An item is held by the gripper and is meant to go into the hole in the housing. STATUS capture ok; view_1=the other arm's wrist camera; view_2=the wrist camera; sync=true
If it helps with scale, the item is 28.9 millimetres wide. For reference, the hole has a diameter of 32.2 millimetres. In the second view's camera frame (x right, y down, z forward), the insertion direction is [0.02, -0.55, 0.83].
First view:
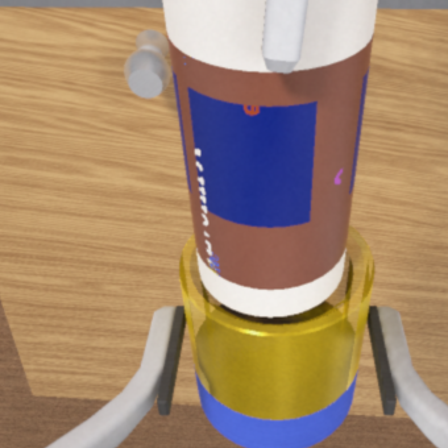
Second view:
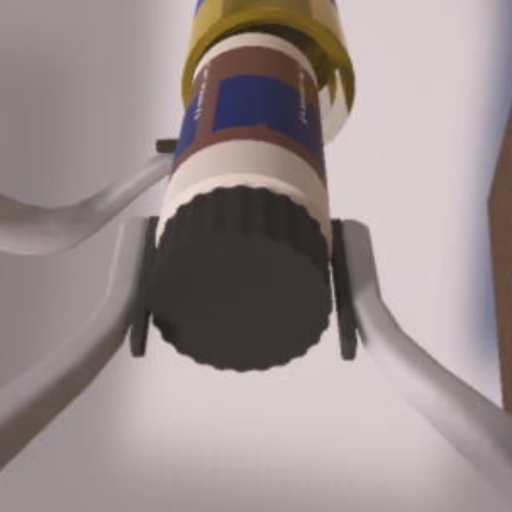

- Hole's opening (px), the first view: (276, 259)
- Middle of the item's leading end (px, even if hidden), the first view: (271, 268)
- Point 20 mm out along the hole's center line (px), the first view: (277, 179)
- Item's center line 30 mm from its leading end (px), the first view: (270, 140)
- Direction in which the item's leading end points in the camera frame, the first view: [0.00, 0.69, 0.72]
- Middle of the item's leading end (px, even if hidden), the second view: (254, 89)
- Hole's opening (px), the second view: (268, 93)
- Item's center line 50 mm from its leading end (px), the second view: (245, 215)
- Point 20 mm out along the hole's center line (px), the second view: (269, 135)
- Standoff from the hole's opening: 0 mm
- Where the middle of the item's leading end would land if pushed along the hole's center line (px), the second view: (254, 88)
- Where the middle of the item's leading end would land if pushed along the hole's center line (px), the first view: (271, 269)

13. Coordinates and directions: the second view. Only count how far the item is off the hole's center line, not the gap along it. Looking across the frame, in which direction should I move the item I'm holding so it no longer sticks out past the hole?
To the right.

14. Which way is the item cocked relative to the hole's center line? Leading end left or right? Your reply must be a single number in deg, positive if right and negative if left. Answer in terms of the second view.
+2

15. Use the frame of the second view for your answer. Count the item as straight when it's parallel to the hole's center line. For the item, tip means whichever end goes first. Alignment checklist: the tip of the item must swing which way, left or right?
left

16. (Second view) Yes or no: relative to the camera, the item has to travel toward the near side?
No

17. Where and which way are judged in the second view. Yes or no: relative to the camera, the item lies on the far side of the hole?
No
